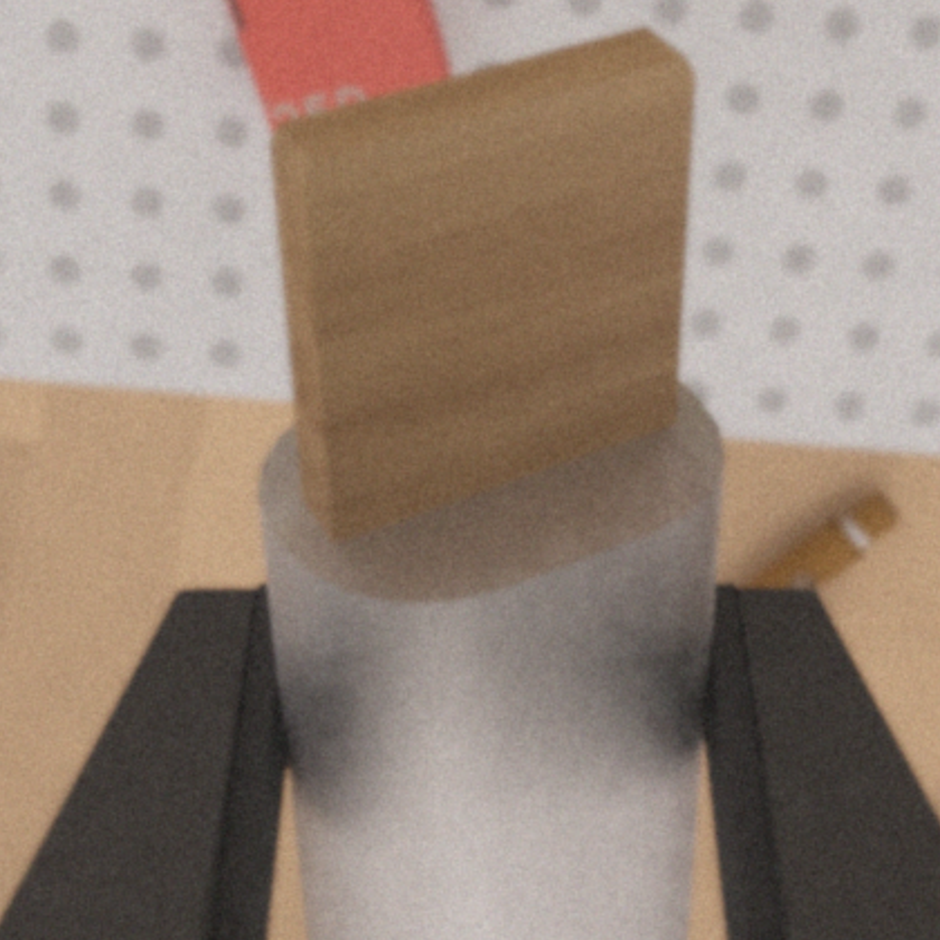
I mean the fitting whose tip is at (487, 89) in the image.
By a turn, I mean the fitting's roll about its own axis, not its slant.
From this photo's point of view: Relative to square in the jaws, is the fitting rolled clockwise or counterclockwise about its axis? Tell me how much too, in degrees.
28° counterclockwise

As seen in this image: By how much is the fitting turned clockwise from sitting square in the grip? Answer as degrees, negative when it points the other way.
-28

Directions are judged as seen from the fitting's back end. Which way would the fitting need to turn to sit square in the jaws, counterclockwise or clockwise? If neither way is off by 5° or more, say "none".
counterclockwise
